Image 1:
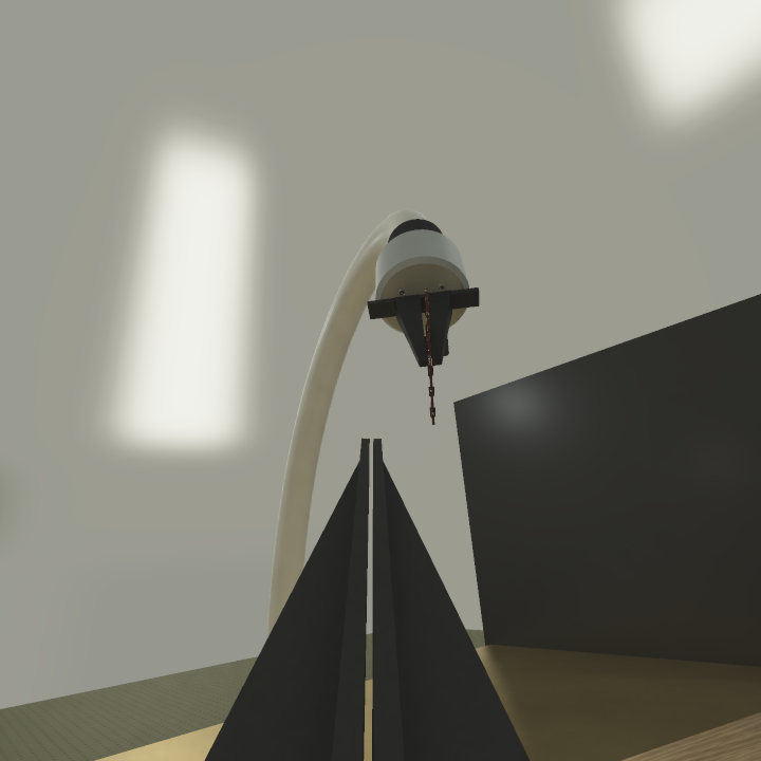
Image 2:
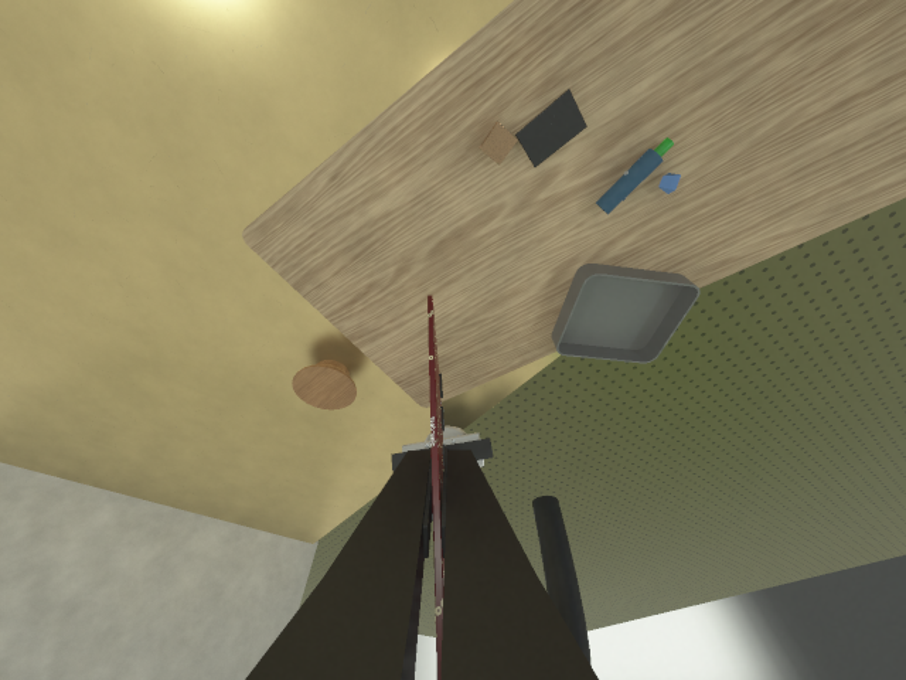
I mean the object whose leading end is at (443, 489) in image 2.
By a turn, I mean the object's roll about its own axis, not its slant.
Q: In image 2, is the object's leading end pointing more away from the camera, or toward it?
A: Away

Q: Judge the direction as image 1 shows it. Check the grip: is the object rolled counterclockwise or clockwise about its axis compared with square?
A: Clockwise

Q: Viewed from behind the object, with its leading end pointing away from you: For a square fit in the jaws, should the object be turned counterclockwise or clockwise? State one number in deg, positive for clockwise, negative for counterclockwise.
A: 3.2

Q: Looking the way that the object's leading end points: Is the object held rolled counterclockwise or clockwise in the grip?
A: Counterclockwise

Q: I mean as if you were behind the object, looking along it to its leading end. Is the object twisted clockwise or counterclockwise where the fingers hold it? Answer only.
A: Counterclockwise
